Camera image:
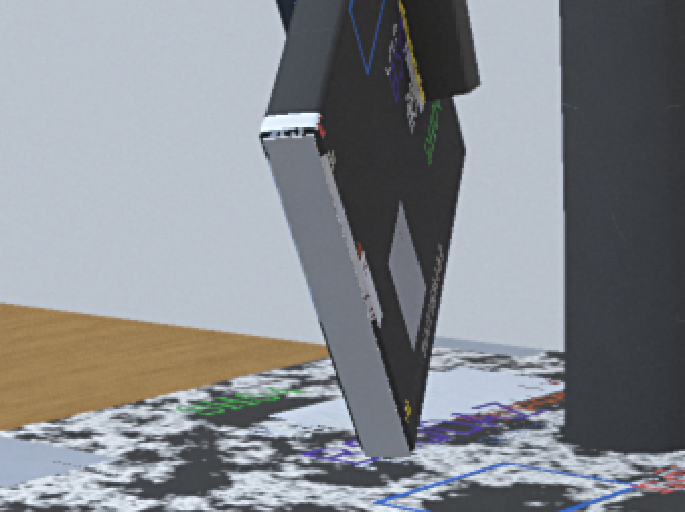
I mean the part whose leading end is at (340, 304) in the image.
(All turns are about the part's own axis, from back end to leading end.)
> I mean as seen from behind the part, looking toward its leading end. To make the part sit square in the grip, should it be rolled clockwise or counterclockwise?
clockwise
